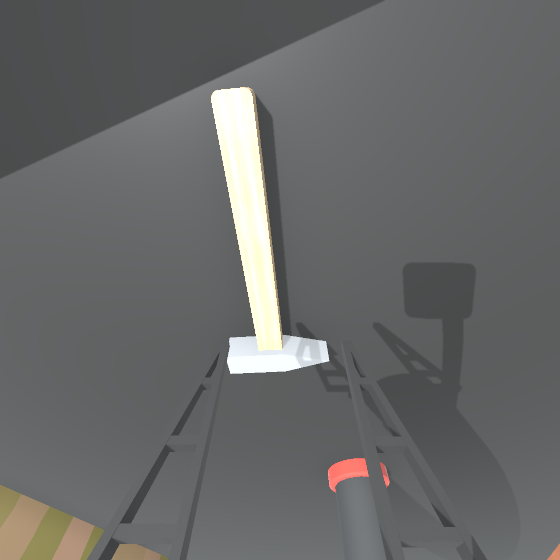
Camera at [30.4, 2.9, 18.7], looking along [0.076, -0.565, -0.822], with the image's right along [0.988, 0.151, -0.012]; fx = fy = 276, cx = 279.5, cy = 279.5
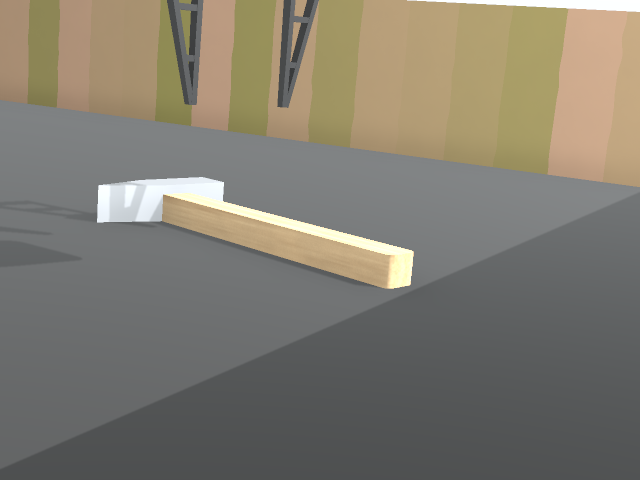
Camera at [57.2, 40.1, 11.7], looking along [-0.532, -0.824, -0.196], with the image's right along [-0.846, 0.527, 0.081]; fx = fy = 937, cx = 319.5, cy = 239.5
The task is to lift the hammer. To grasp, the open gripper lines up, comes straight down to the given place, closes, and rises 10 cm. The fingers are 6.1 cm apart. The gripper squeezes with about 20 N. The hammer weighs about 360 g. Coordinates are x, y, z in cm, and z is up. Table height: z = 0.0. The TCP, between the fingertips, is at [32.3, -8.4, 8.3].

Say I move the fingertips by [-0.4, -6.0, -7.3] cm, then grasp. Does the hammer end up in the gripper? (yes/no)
yes
